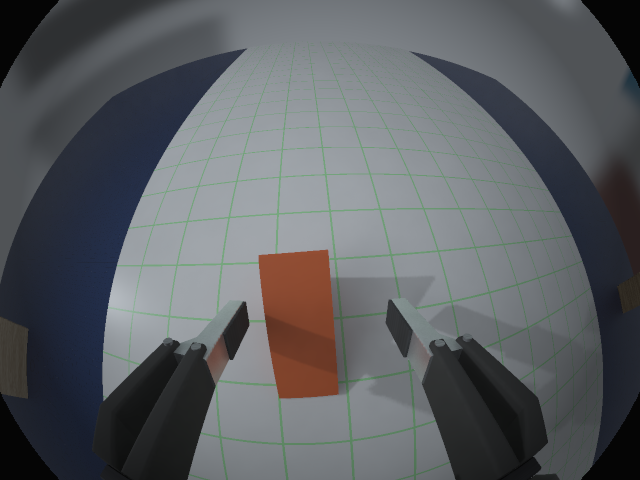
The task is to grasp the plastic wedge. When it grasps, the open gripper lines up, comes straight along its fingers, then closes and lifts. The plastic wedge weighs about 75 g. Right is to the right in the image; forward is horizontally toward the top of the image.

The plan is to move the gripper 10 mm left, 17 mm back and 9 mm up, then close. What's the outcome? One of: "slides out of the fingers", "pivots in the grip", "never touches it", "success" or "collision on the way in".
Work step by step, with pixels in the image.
Open fingertips: (225, 337) and (377, 338)
Their height above the table: 34 mm
Way in: clear.
Between the pads: nothing. They close 8 mm short of it.
Answer: never touches it

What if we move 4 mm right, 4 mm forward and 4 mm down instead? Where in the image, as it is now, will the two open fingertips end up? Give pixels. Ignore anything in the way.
(256, 308) and (390, 305)

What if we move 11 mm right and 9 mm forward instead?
(267, 299) and (402, 295)

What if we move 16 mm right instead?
(274, 314) and (411, 309)

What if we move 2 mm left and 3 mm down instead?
(245, 313) and (381, 312)

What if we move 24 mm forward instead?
(252, 275) and (383, 274)

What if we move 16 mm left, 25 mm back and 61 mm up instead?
(156, 340) and (400, 352)
